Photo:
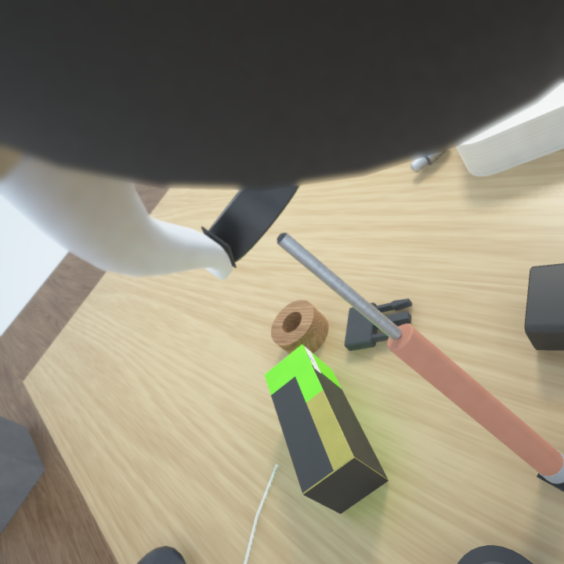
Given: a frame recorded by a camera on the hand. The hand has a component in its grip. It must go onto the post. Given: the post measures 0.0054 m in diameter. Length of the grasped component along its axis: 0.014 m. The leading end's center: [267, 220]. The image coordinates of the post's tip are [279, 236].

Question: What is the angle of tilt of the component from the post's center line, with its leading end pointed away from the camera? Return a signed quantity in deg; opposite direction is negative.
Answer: -2

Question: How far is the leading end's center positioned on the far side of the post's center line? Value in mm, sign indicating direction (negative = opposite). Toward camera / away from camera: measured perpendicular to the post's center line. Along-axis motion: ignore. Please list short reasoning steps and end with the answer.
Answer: Leading end at [267, 220], post at [279, 236]
Gap along the axis ≈ 6.2 mm
Pushed straight on, it lands at [280, 230]
Its miss has a component of 2.6 px away from the camera
Scale that way ≈ 0.52 px/mm
Offset = 2.6 / 0.52 = 5.0 mm
=> 5.0

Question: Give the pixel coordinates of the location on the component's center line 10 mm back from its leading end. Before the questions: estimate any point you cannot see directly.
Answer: [246, 202]

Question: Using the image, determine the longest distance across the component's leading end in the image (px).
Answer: 113

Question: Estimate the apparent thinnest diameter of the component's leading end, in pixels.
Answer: 12

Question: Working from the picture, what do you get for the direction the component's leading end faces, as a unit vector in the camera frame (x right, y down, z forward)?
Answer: [0.77, 0.60, 0.22]

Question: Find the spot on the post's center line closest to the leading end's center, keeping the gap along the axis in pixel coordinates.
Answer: [266, 225]
